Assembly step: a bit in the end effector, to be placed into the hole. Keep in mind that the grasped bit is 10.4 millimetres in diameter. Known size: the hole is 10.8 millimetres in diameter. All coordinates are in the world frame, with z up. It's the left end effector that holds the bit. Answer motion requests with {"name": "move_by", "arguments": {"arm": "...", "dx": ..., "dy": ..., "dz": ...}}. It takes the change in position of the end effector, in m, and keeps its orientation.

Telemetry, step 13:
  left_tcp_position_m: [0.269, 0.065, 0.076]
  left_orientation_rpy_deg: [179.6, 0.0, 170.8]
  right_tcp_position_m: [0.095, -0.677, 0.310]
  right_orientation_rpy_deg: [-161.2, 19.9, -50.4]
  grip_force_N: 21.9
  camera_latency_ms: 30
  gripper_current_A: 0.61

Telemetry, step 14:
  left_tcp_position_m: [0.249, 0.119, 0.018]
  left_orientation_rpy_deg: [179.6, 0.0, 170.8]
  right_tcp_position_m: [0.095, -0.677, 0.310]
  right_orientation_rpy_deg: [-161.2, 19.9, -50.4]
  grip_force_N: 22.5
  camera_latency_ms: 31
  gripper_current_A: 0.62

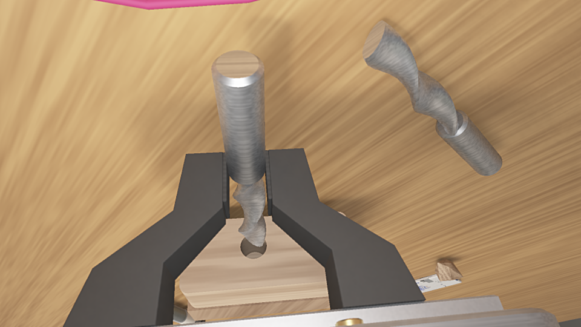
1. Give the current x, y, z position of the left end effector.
[0.249, 0.119, 0.018]
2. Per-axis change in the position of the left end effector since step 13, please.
[-0.020, 0.054, -0.058]
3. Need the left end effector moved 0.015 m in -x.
{"name": "move_by", "arguments": {"arm": "left", "dx": -0.015, "dy": 0.000, "dz": 0.000}}
